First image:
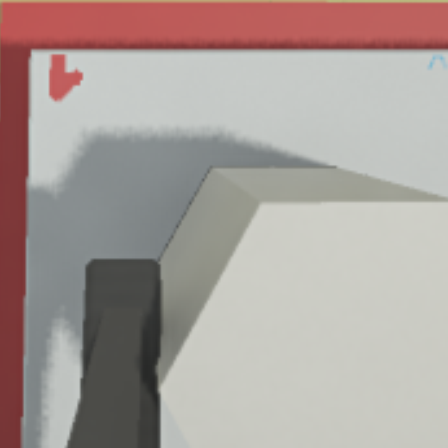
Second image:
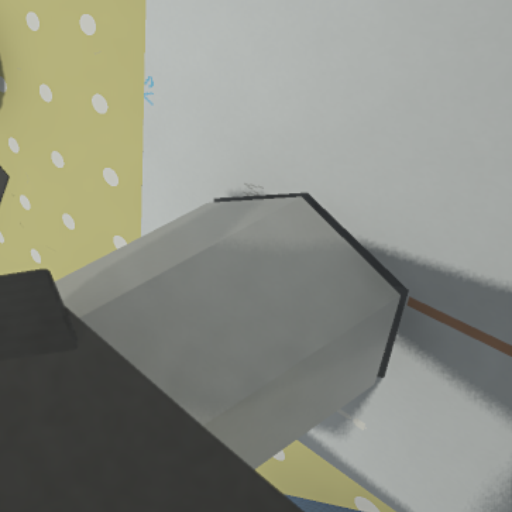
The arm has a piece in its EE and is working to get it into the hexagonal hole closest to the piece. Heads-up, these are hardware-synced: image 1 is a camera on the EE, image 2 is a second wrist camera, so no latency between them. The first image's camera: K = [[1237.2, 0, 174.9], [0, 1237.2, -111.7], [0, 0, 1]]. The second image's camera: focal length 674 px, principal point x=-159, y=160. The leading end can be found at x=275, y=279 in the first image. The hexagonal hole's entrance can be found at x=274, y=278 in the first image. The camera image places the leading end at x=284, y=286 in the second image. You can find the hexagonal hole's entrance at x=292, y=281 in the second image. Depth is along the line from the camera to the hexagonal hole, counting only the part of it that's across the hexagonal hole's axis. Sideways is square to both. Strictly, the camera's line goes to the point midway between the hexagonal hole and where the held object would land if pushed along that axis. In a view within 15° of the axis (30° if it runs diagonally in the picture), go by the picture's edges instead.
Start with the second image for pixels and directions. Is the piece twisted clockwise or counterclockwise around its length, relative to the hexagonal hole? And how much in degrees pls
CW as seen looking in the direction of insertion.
0°

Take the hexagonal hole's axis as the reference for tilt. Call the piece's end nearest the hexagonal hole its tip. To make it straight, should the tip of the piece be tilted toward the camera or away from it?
The tip should be tilted 2° toward the camera.

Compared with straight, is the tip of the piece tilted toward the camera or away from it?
The tip is tilted 2° away from the camera.

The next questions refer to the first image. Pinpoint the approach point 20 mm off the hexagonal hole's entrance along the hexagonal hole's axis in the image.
x=288, y=300

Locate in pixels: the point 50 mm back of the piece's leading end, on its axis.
x=340, y=356

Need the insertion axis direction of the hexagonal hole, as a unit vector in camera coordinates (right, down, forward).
[0.00, 0.18, 0.98]

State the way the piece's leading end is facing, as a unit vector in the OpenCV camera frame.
[-0.03, 0.18, 0.98]

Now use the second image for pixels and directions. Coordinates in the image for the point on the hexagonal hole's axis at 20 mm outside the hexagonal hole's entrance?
x=197, y=341

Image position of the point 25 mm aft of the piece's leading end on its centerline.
x=163, y=359

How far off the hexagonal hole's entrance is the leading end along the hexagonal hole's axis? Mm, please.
2 mm

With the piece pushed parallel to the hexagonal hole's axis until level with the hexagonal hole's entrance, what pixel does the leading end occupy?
x=292, y=281

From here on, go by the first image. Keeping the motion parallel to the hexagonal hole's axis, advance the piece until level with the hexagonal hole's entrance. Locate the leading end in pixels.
x=274, y=278

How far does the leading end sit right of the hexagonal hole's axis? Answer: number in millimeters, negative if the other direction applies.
0
